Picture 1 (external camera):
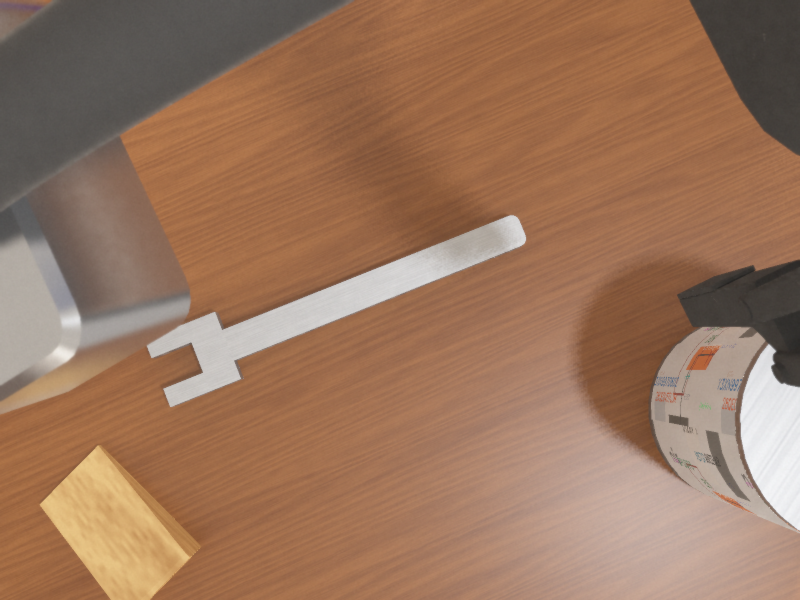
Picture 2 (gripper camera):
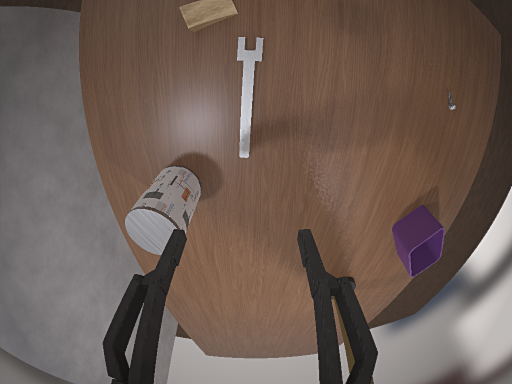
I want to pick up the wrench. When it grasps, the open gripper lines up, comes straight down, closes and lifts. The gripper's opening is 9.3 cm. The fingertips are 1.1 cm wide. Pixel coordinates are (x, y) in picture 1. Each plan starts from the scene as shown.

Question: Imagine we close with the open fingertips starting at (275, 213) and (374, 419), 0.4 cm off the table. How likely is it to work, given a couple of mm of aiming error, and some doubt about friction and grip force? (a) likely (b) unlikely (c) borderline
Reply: a

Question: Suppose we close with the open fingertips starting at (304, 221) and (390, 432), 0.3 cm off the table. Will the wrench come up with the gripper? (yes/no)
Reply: yes

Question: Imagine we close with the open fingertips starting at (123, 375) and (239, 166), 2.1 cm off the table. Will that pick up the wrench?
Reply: No

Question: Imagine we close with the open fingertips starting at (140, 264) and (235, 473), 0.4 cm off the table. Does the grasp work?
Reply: Yes

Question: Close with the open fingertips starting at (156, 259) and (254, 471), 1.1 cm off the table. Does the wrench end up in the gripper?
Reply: No

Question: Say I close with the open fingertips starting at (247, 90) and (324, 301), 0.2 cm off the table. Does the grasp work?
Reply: No

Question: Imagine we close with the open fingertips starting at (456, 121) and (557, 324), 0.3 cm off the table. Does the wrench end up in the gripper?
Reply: Yes
